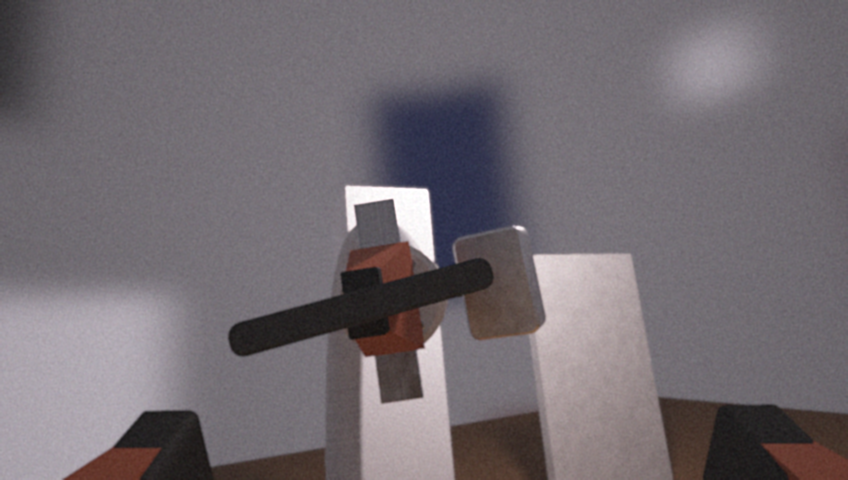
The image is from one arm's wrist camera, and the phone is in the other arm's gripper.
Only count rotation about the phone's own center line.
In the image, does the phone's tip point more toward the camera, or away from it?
Toward
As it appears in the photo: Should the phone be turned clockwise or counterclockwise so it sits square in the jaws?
Clockwise
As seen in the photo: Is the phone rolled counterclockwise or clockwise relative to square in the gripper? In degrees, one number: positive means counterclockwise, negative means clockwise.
7
